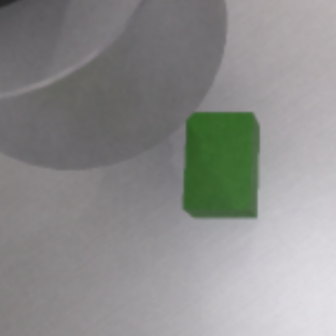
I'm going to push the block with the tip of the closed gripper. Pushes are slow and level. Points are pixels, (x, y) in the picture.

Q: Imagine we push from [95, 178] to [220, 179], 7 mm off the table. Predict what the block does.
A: It slides, and turns counterclockwise by about 35° (seen from above).
